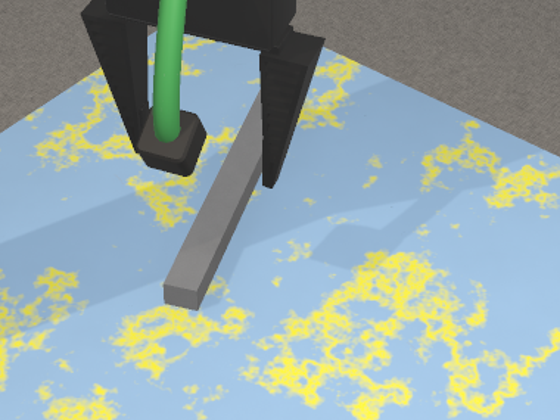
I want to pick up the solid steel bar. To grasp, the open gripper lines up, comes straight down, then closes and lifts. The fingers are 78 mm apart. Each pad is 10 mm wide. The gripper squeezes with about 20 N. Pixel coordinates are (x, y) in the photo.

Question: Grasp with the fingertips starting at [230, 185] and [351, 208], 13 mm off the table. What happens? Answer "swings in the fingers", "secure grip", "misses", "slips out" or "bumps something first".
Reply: bumps something first
